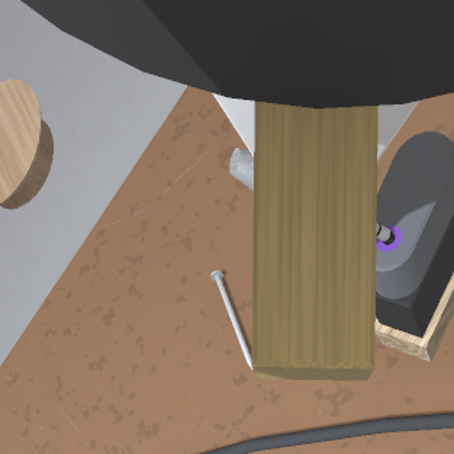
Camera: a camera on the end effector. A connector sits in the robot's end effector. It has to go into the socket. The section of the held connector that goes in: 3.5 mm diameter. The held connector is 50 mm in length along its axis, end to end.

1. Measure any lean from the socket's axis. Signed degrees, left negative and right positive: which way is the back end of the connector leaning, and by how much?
-31°
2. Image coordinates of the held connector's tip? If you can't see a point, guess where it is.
(387,235)
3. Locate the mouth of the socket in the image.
(388,238)
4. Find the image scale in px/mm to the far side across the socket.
3.0
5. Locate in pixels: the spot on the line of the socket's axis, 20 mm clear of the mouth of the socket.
(373,195)
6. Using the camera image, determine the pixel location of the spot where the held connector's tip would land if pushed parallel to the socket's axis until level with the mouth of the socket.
(388,238)
